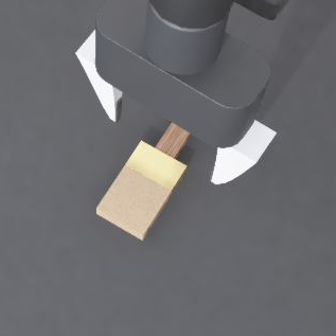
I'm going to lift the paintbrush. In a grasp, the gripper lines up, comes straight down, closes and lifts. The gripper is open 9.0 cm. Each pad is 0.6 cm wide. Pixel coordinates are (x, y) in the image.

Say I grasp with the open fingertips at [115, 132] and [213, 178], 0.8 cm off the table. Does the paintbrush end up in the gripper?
Yes.
